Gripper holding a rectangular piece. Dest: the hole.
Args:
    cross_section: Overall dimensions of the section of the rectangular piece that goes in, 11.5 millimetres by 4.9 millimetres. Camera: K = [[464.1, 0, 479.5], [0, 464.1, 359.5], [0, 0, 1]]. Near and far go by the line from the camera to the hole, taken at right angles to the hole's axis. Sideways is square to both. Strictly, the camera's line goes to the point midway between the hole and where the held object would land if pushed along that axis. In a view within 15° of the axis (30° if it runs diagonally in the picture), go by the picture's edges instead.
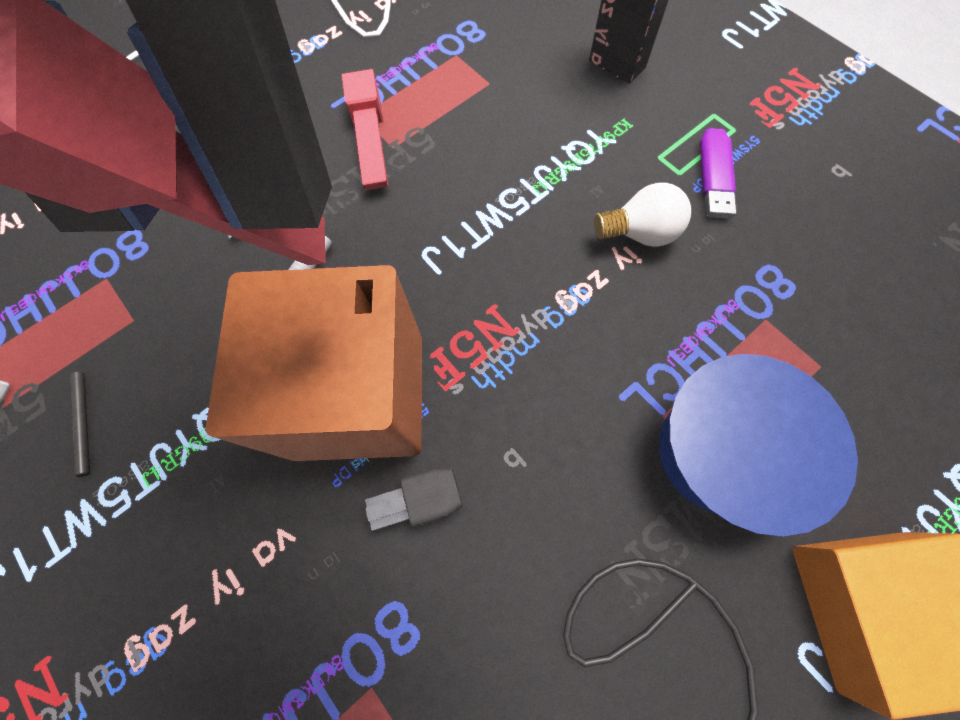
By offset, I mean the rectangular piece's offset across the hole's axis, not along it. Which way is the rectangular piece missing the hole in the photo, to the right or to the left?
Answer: It's missing it to the left.
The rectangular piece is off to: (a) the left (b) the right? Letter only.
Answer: a
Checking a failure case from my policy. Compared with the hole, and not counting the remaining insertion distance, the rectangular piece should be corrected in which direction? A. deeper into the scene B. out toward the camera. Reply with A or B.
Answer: A
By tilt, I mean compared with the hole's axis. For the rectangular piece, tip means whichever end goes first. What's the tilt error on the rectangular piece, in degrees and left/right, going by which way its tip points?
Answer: 19.4° right
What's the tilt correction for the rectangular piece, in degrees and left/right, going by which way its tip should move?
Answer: 19.4° left
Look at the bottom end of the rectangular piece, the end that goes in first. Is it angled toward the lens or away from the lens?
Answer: away
